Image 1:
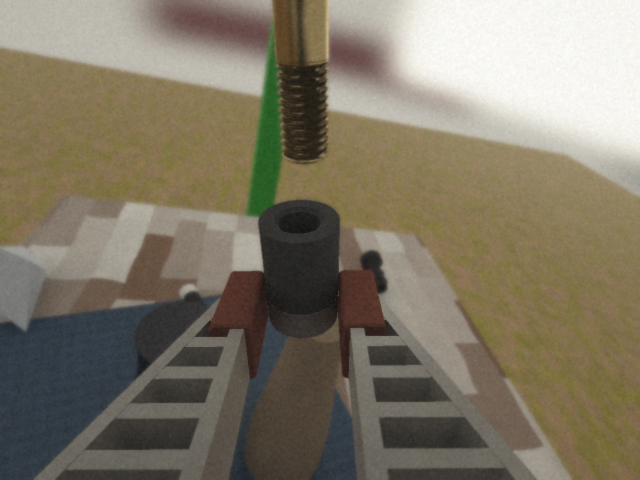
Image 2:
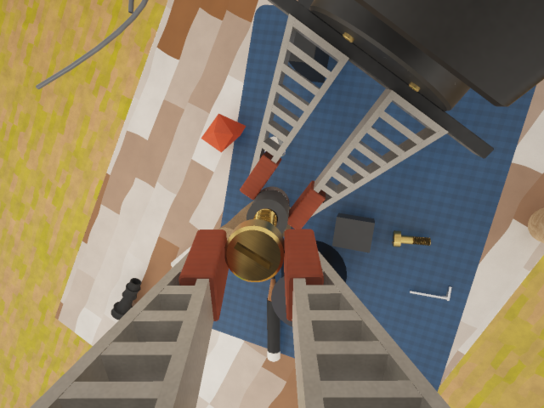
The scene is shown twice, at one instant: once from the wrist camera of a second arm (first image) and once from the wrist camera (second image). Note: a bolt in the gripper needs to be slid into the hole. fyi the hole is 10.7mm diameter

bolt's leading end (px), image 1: (305, 155)
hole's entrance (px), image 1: (299, 219)
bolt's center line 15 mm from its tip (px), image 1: (302, 79)
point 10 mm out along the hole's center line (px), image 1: (297, 183)
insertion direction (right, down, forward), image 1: [0.01, 0.82, 0.57]
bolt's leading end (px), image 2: (265, 219)
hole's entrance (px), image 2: (266, 219)
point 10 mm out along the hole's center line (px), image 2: (264, 225)
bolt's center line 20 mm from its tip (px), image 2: (260, 234)
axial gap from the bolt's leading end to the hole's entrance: 19.2 mm
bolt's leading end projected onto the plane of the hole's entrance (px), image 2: (269, 208)
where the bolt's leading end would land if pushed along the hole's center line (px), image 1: (307, 231)
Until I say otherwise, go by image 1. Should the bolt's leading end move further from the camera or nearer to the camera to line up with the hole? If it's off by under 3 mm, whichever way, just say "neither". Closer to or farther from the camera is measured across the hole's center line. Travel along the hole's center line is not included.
further
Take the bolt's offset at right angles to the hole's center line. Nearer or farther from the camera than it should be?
nearer
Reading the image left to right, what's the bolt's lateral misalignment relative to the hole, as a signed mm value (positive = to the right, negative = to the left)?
+1.9 mm
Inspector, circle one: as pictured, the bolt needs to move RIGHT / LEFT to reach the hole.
Left
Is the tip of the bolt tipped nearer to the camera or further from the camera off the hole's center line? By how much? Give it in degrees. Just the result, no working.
0°
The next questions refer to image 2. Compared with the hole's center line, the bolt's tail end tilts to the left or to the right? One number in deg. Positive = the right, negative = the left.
0
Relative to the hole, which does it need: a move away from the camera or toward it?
away
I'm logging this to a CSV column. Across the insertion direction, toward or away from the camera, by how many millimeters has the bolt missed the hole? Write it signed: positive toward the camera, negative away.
5.9
